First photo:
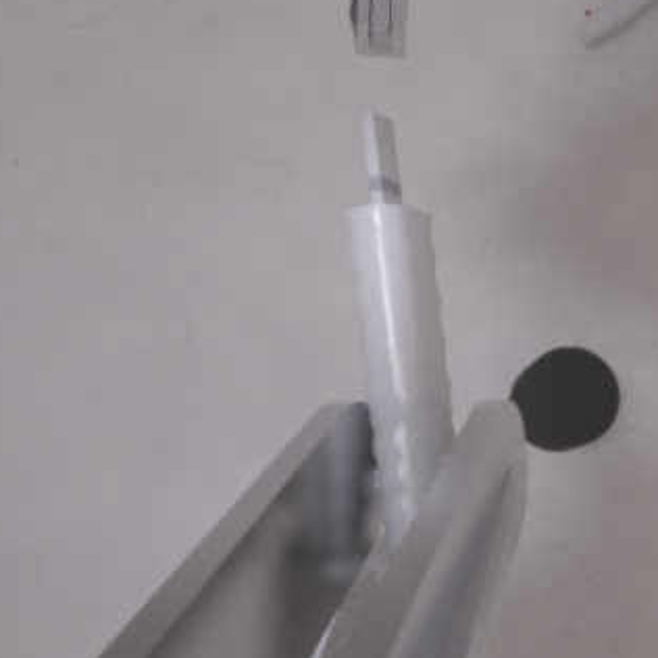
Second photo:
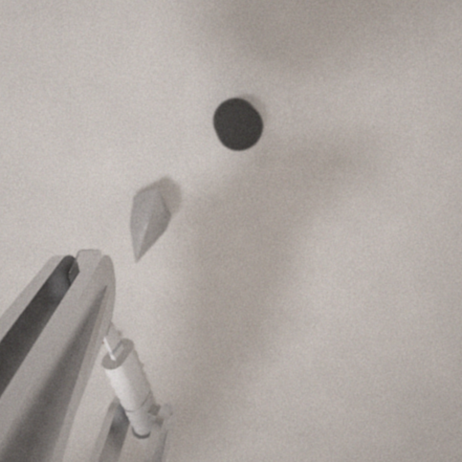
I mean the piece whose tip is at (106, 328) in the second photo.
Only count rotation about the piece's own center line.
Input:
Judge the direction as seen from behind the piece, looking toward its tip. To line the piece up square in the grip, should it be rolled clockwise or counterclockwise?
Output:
clockwise

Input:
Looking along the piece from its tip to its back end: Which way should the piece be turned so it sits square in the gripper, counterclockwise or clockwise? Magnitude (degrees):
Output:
7° counterclockwise
